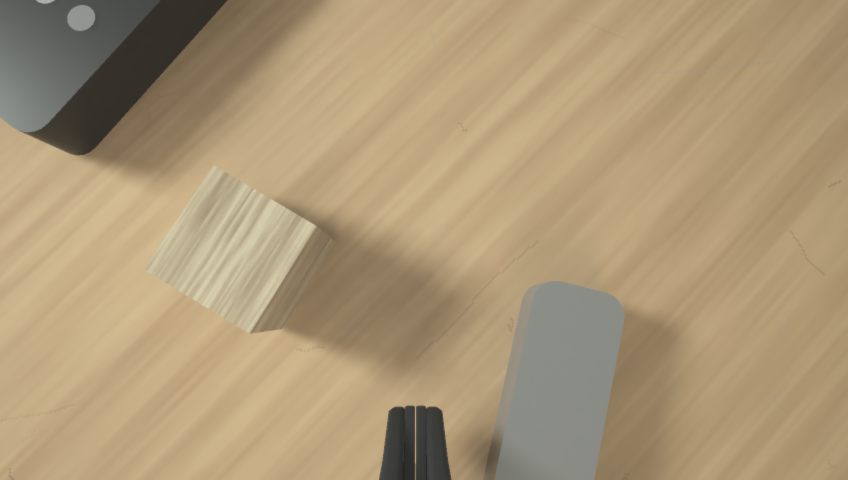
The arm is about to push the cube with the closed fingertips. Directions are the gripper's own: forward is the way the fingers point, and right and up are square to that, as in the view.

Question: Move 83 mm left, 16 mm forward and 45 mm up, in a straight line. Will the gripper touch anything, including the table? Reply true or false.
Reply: true

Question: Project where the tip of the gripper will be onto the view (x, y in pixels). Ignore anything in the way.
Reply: (28, 219)

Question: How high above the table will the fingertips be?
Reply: 33 mm

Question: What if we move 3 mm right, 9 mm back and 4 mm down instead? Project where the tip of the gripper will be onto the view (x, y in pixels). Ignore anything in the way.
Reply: (430, 458)
